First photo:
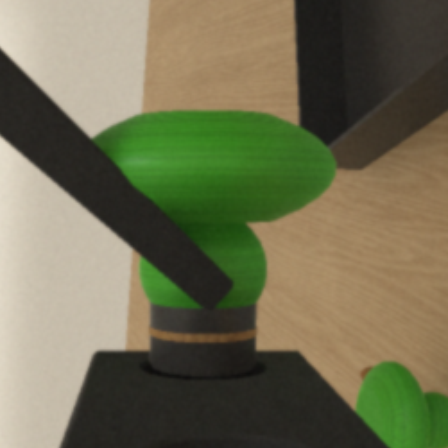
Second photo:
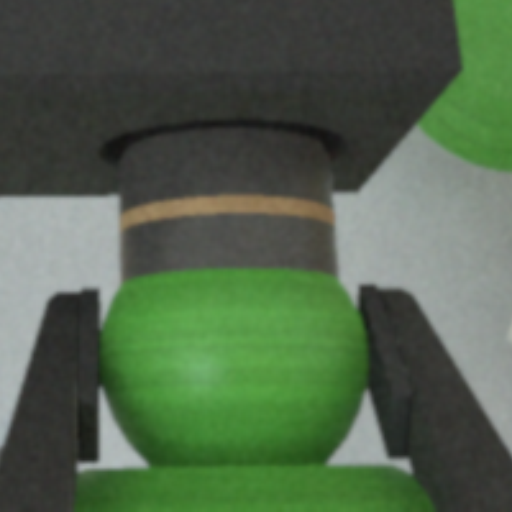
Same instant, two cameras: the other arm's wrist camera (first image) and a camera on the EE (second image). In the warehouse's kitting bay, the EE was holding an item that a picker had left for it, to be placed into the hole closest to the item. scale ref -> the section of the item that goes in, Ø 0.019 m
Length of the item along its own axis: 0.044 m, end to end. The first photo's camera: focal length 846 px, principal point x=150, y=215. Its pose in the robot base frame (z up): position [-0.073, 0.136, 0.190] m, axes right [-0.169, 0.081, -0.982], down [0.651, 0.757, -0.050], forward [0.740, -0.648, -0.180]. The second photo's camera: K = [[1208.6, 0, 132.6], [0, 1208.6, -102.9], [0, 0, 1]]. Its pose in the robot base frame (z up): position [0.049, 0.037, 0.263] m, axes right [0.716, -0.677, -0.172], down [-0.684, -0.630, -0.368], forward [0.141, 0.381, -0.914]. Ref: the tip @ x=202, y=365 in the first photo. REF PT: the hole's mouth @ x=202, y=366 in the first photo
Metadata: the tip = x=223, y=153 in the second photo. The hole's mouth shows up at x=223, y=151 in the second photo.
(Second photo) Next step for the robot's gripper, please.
It's lined up and straight, so guide it straight in.
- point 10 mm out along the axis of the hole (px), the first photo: x=202, y=310
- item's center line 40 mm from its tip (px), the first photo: x=203, y=140
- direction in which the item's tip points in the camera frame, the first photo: [0.00, 1.00, 0.03]
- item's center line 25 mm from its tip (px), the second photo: x=236, y=456
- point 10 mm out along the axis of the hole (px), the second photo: x=228, y=265
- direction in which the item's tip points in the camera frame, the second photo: [-0.01, -0.90, 0.43]
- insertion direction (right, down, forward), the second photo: [-0.01, -0.90, 0.43]
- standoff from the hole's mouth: 0.1 mm
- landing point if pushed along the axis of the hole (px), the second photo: x=223, y=151
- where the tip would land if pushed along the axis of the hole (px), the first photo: x=202, y=366
